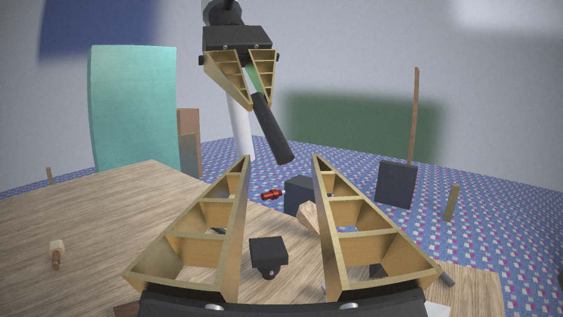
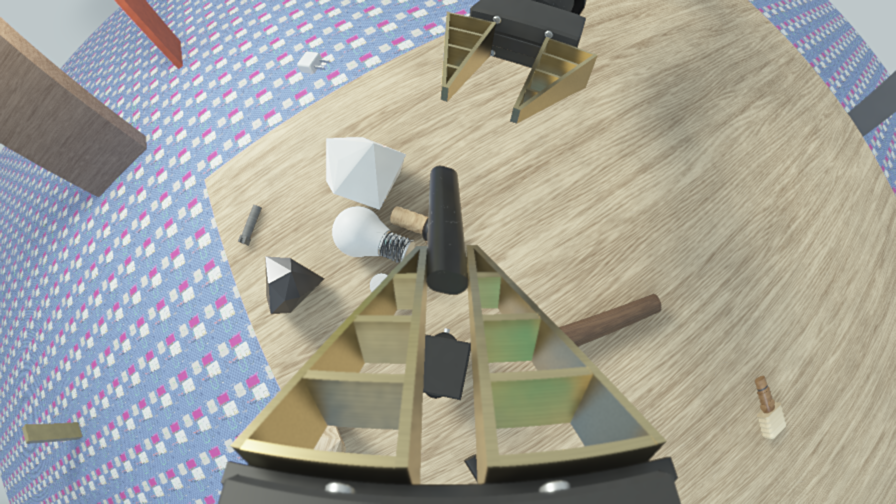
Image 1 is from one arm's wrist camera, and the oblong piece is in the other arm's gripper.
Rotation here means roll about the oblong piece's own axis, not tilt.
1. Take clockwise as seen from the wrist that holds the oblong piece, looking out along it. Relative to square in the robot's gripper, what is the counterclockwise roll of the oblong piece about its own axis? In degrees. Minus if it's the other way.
-20
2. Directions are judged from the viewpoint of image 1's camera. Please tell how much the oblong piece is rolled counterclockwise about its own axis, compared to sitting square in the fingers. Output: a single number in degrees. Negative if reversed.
20
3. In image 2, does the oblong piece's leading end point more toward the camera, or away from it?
away
